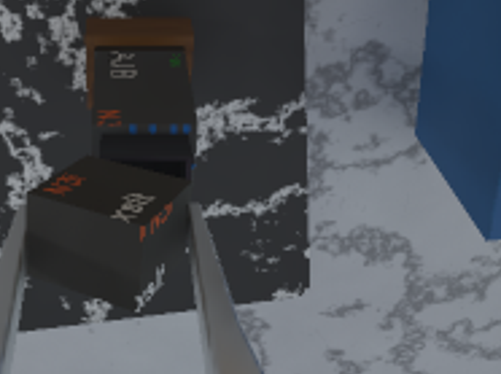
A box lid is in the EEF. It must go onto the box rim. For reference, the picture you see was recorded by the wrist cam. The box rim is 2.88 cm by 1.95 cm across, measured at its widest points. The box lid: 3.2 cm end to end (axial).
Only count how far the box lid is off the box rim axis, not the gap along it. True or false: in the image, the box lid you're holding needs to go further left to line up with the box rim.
False

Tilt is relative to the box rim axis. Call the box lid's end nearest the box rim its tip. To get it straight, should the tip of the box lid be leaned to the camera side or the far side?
Lean it 18° to the camera side.

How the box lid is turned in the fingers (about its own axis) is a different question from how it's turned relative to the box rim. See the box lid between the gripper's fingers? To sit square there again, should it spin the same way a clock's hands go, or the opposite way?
It should spin the opposite way to a clock's hands, by 4°.

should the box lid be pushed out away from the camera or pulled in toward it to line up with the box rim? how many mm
pushed out away from the camera, 5.1 mm

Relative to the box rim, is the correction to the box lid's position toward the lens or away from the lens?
Away from the lens

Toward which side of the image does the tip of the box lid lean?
Right

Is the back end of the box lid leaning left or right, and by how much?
Left, 26°

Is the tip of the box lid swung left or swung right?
It's swung right.
